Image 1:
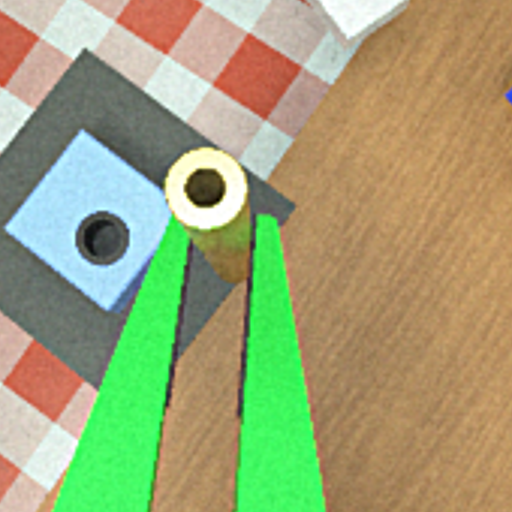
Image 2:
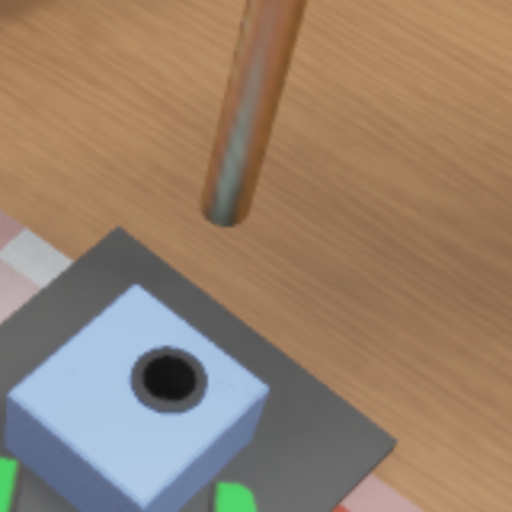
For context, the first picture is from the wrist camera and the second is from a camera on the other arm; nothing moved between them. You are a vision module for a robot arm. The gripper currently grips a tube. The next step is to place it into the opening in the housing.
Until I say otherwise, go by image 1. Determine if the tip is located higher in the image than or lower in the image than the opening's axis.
Lower
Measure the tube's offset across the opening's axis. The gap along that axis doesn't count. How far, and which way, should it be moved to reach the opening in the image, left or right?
36.3 mm left
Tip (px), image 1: x=234, y=264
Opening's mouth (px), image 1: x=102, y=238
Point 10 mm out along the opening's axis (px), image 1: x=95, y=234
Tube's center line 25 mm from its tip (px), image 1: x=231, y=256
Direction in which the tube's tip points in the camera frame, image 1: [0.10, 0.11, 0.99]
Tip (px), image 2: x=224, y=207
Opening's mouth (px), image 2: x=169, y=378
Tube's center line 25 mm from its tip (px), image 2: x=246, y=119
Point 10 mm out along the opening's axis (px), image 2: x=176, y=349
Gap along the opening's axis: 8.8 mm
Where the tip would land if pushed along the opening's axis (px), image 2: x=217, y=234
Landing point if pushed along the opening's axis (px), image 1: x=235, y=266
